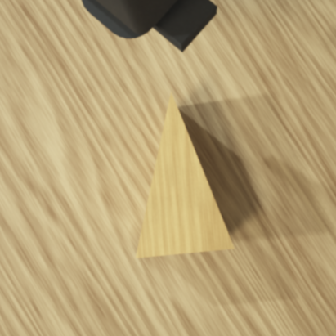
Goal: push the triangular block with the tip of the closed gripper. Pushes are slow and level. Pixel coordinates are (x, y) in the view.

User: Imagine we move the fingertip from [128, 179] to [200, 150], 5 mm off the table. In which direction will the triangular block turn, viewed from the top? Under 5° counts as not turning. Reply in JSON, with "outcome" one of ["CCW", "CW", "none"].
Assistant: {"outcome": "CW"}
